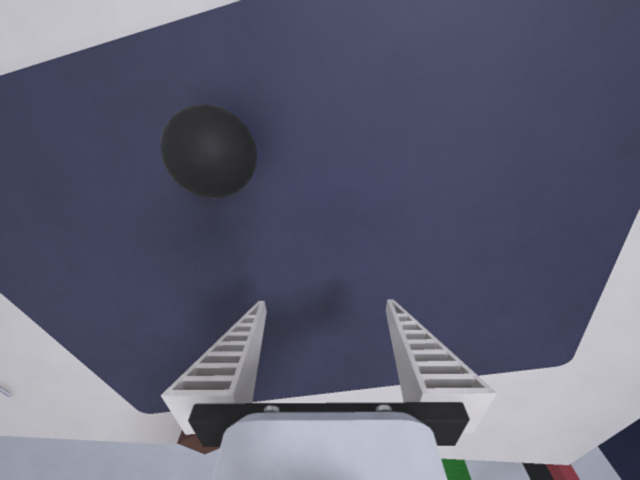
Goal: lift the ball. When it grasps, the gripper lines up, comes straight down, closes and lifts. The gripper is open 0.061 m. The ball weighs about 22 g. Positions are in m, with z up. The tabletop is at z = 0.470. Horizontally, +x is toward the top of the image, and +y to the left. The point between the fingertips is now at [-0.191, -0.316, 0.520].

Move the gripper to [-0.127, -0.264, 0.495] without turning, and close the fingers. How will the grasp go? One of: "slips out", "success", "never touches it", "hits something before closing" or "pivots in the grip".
success
